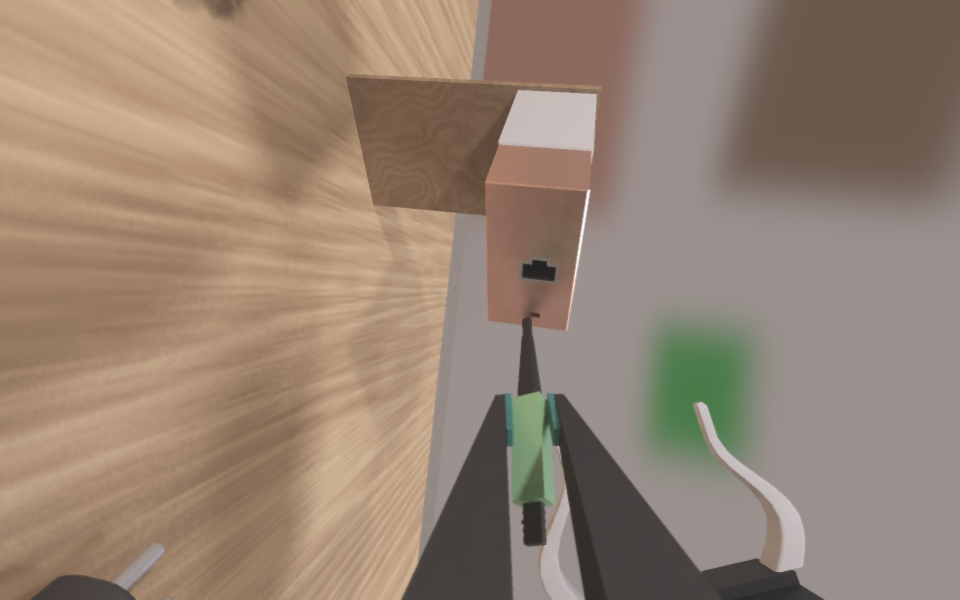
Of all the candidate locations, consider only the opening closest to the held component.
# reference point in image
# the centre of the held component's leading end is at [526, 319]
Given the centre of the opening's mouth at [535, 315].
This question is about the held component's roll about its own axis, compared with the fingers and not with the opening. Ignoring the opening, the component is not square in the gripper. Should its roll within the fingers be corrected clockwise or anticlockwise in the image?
Clockwise

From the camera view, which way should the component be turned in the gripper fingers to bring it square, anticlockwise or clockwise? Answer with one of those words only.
clockwise

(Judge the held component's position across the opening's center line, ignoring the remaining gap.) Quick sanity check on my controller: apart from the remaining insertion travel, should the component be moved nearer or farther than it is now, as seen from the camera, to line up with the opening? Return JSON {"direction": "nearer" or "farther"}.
{"direction": "nearer"}

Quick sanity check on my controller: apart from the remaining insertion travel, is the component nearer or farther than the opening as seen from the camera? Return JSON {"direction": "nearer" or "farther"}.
{"direction": "farther"}

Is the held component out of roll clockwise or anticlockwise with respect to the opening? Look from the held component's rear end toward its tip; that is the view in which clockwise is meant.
anticlockwise

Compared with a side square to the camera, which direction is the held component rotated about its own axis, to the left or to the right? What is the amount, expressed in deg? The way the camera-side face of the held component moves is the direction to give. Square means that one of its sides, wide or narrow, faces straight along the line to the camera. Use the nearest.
Hard to tell from this view: probably between 37° left and 1° left. I'd look again from closer, or from another side.

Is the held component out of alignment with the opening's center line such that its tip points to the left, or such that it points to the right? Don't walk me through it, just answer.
left

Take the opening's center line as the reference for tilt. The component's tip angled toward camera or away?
toward

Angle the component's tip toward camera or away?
away

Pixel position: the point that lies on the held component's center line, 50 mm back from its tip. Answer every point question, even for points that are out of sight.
[531, 440]

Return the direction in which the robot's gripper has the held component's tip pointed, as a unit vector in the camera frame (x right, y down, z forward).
[0.03, -0.77, 0.64]

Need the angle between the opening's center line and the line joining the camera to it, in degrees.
45°

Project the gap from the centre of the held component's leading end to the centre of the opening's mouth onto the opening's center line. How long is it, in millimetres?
0.4 mm

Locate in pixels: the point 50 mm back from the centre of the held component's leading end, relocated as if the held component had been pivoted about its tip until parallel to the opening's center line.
[506, 431]

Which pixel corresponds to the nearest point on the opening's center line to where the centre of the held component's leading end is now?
[534, 316]

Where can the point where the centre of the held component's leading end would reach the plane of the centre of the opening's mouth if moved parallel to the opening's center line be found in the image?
[526, 318]
